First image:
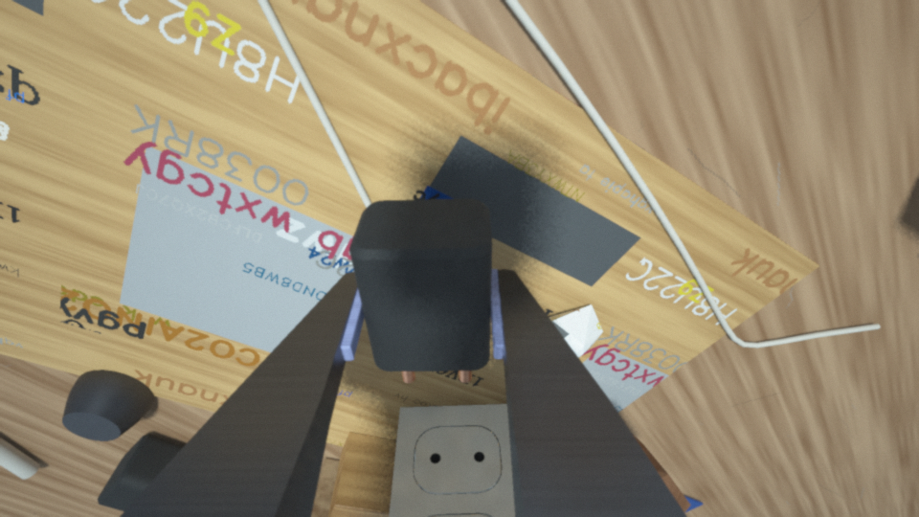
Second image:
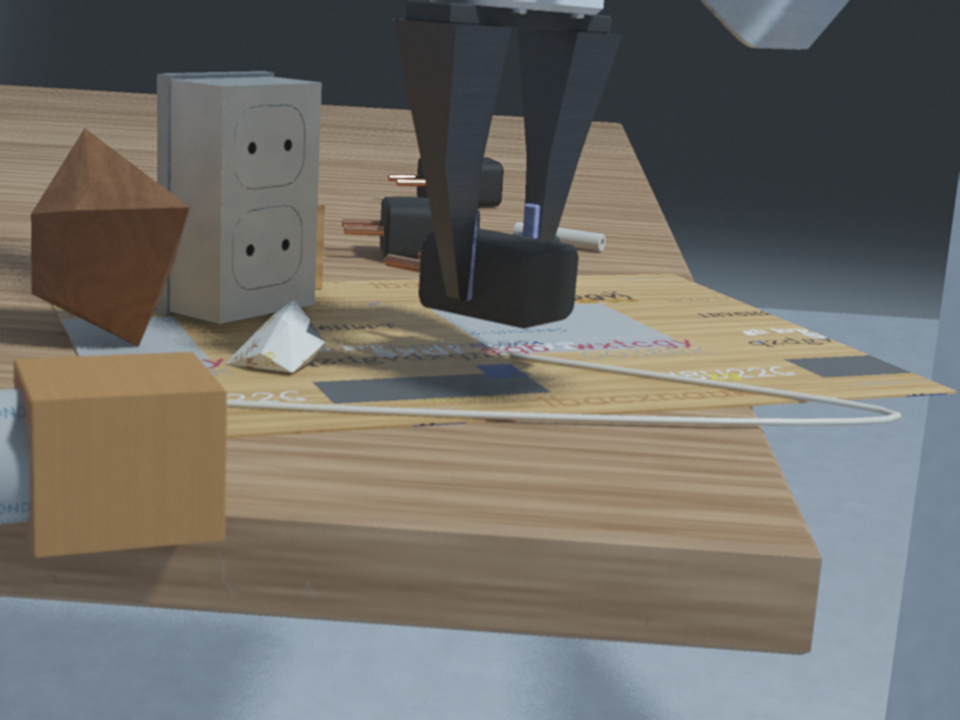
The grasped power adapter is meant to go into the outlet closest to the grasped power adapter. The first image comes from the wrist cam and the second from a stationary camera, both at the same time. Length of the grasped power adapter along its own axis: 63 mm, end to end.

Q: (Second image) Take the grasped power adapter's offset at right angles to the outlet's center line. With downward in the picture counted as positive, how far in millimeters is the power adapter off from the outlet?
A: -6.0 mm
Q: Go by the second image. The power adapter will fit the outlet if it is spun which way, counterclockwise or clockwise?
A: counterclockwise
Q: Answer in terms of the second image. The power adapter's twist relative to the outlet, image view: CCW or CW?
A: CW
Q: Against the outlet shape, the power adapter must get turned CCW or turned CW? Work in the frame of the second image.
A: CCW
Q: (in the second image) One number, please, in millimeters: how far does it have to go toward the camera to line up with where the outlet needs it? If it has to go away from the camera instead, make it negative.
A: +3.6 mm
